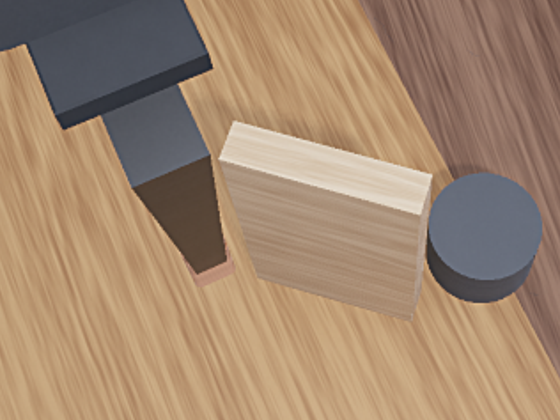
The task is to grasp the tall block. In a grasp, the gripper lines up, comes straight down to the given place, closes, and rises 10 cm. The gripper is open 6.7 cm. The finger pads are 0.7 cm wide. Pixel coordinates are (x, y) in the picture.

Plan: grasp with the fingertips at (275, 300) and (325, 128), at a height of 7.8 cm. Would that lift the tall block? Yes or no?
Yes
